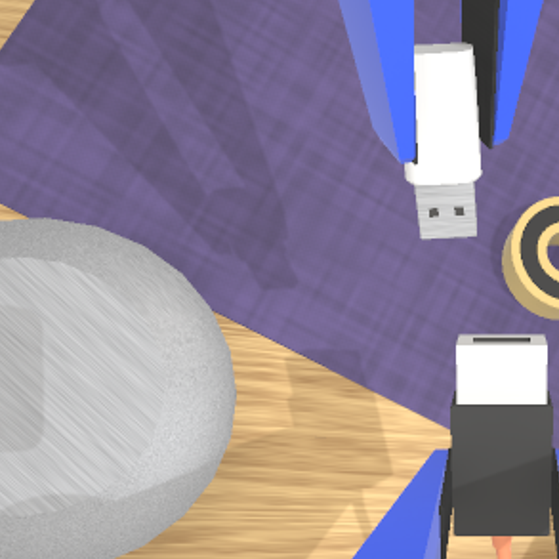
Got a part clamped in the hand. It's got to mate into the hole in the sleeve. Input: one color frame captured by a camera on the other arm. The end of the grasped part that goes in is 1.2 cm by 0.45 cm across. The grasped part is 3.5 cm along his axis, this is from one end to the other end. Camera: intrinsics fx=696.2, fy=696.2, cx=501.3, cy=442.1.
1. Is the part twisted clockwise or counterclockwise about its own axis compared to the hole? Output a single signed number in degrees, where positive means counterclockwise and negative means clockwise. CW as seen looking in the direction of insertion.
1
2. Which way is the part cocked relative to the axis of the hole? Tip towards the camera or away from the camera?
away
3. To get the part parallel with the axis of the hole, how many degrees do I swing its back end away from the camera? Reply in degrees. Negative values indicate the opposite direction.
20
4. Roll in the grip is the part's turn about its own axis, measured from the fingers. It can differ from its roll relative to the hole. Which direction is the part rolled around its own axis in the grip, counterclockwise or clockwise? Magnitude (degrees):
26° clockwise
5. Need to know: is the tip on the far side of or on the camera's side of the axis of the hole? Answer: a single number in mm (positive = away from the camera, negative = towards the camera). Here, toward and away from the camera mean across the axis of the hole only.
3
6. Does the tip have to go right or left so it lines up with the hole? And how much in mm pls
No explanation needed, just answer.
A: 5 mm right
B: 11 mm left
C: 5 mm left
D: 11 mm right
D
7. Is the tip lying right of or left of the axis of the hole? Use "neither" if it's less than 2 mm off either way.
left
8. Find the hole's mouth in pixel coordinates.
[501, 339]
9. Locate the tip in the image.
[449, 234]
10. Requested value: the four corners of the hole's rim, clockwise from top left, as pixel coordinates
[473, 337], [529, 337], [530, 342], [472, 342]
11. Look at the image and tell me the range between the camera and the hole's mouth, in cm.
15.5 cm
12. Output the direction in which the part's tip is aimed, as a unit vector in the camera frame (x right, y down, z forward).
[0.04, 0.77, 0.63]
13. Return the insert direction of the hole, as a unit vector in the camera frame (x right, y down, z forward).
[0.00, 0.94, 0.33]
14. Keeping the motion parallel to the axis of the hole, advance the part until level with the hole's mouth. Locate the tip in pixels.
[451, 337]
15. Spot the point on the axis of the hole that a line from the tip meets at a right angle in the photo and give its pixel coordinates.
[501, 234]
